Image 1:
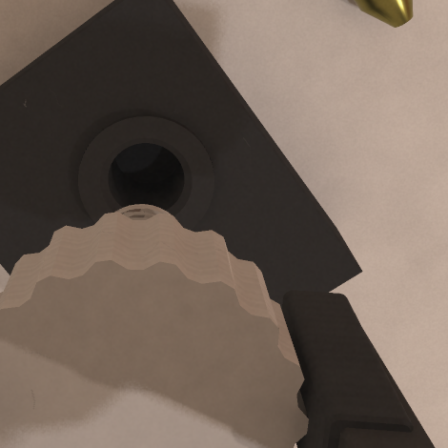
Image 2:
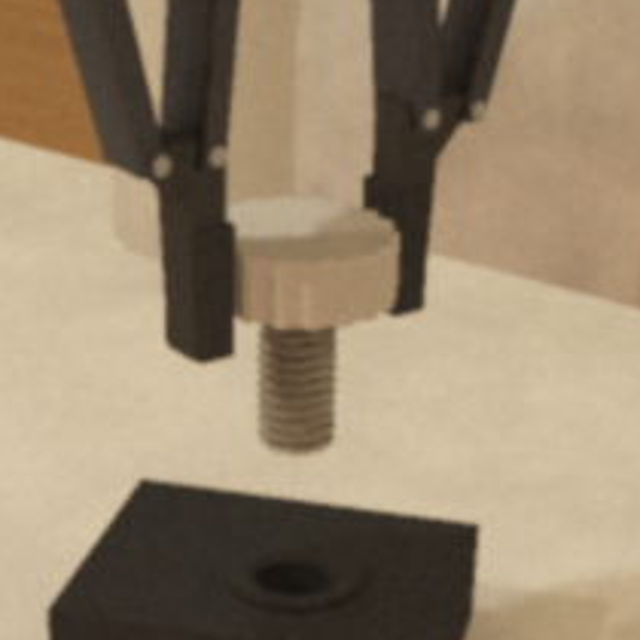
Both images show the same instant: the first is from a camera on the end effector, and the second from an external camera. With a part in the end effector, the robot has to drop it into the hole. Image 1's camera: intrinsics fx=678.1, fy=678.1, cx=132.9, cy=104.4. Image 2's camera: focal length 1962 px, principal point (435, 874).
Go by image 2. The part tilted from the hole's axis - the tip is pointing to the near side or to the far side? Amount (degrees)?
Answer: 0°
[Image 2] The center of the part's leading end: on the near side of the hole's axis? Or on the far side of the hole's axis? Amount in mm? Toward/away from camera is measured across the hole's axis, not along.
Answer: 0 mm
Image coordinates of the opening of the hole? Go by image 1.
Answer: (145, 182)
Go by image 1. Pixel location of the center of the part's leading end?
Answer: (141, 244)
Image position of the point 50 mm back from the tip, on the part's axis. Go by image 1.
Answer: (133, 399)
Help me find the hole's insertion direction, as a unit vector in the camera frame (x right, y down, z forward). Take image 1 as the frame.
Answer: [0.04, -0.24, 0.97]
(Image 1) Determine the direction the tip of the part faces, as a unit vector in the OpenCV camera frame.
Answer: [0.04, -0.24, 0.97]
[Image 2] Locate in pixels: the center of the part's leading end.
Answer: (295, 440)
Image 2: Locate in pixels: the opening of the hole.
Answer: (293, 573)
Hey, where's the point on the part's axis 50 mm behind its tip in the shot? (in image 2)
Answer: (298, 246)
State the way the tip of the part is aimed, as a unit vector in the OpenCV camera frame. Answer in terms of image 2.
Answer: [-0.06, 0.80, 0.59]
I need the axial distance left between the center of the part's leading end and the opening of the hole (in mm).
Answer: 38 mm
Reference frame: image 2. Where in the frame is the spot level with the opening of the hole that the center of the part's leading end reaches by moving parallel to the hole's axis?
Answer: (293, 572)
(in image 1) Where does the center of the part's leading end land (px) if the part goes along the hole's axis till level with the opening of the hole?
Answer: (145, 182)
